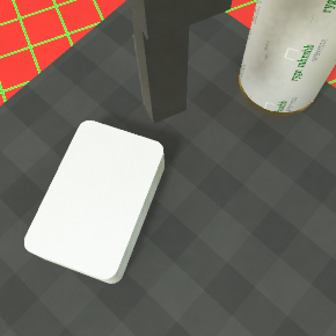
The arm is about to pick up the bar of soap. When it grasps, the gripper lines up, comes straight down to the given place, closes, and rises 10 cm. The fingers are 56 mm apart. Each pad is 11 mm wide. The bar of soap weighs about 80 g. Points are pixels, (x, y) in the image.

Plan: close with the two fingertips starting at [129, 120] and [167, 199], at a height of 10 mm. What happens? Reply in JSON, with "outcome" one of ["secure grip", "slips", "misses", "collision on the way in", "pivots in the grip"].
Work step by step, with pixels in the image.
Way in: clear.
The fingers overlap it by 14 mm from their tips.
They meet a corner or a slope.
That's too steep for friction to hold.
Answer: {"outcome": "slips"}
